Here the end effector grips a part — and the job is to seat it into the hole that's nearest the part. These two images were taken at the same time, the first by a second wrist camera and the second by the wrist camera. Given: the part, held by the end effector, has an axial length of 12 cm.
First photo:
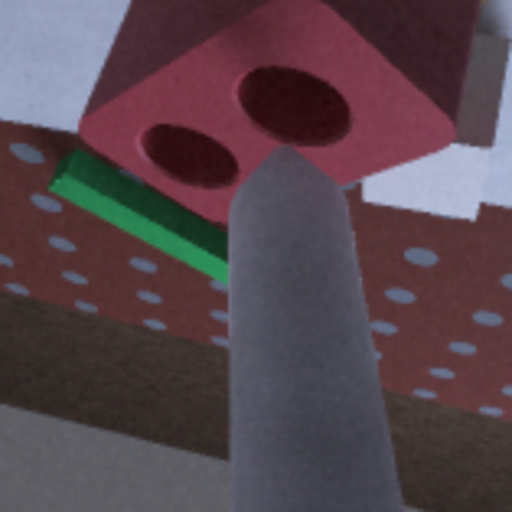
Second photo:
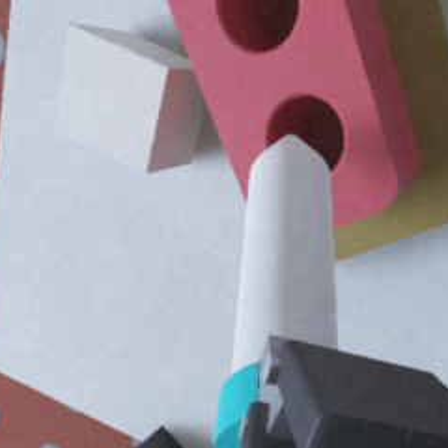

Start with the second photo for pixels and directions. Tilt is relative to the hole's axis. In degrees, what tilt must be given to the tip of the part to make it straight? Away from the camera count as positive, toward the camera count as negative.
-9°

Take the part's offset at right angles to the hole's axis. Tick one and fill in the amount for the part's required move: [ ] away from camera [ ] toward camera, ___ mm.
Toward camera, 1.5 mm

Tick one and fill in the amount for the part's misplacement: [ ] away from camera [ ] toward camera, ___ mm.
Away from camera, 1.5 mm

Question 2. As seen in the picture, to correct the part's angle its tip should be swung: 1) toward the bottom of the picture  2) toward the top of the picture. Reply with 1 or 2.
1
